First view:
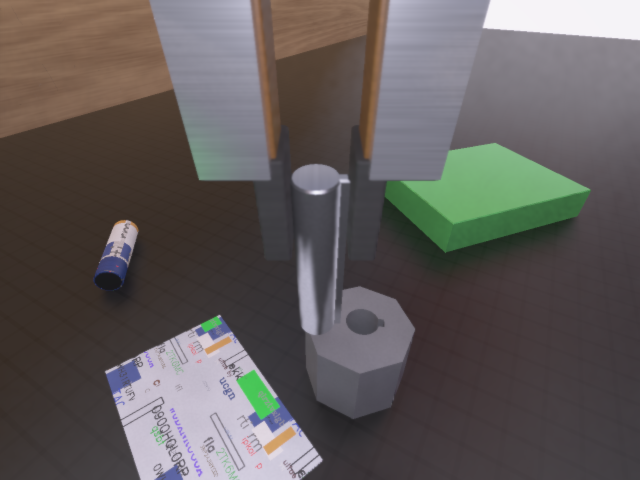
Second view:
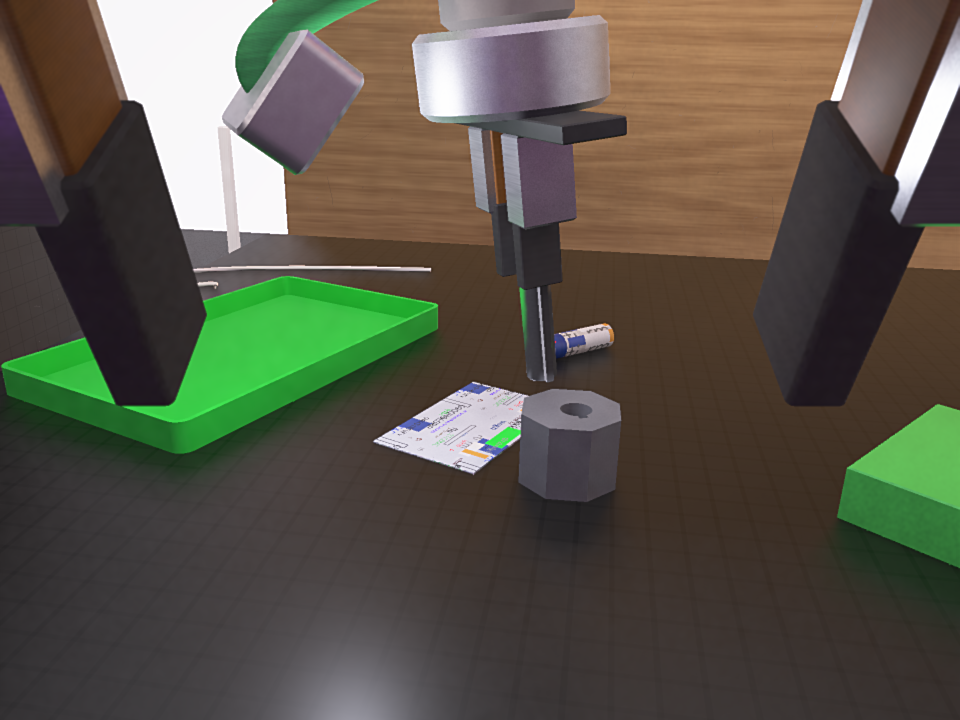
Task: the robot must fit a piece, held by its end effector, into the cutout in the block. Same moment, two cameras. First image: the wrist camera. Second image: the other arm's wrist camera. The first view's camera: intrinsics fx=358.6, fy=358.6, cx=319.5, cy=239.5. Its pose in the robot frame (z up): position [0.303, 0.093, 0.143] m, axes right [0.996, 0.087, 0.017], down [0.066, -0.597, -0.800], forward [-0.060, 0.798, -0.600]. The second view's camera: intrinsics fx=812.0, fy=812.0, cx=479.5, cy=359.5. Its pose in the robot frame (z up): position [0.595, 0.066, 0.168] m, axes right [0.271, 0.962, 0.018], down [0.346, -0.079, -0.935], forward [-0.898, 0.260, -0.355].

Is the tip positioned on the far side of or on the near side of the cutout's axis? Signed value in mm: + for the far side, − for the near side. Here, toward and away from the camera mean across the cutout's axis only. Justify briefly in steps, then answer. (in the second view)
The second view: tip at (542, 375), cutout at (576, 409)
The first view: tip at (317, 320), cutout at (362, 321)
Let g be the gap along the axis, d the offset away from the second view's camera, and s the offset to the right in the second view
s ≈ -14.9 mm
In the second view it looks 13.3 mm out along the axis: 0.91 g + 0.41 d + 0.01 s = 13.3
In the first view it looks -16.3 mm across the axis (right is positive): -0.96 d + 0.27 s = -16.3
Solving: g = 9.0 mm, d = 12.8 mm
Answer: 12.8

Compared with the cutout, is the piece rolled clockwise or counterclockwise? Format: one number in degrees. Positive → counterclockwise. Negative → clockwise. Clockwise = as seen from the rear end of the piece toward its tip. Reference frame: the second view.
5

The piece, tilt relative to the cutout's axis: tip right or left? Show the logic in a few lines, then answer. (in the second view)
Tip at (542, 375)
30 mm back along its center line: (536, 308)
If it were straight, that would be at (545, 307)
The difference has a component of 8.5 px left
At about 2.45 px/mm, that's 8.5 / 2.45 = 3.5 mm
Its rear end leans asin(3.5 / 30) = 7° that way, so its tip points right
Answer: Right

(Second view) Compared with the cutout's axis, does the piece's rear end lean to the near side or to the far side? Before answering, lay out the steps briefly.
Tip at (542, 375)
30 mm back along its center line: (536, 308)
If it were straight, that would be at (545, 307)
The difference has a component of 0.9 px to the near side
At about 0.72 px/mm, that's 0.9 / 0.72 = 1.2 mm
Its rear end leans asin(1.2 / 30) = 2° that way, so its tip points to the far side
Answer: Near side

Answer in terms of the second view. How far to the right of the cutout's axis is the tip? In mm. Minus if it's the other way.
-14.9

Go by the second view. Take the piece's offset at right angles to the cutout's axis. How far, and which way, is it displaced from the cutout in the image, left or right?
14.9 mm left
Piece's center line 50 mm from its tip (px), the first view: (316, 215)
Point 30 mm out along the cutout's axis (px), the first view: (370, 264)
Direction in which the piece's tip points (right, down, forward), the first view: [0.00, 0.72, 0.69]
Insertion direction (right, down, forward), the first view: [-0.02, 0.80, 0.60]
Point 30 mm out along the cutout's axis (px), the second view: (580, 340)
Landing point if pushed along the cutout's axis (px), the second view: (541, 395)
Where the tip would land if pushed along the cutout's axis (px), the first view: (316, 336)

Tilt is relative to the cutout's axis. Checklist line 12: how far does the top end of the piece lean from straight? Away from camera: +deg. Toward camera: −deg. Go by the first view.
-7°
